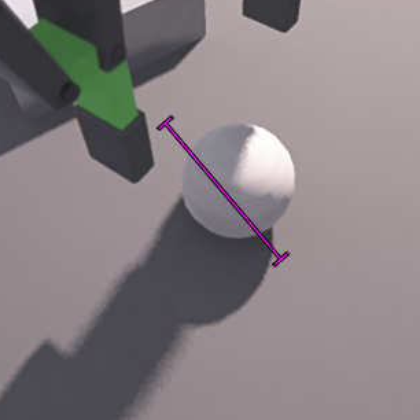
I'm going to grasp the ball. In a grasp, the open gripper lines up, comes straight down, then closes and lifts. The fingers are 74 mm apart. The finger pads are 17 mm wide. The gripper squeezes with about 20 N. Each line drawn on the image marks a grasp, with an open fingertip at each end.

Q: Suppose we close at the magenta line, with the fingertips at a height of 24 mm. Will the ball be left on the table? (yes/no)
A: no
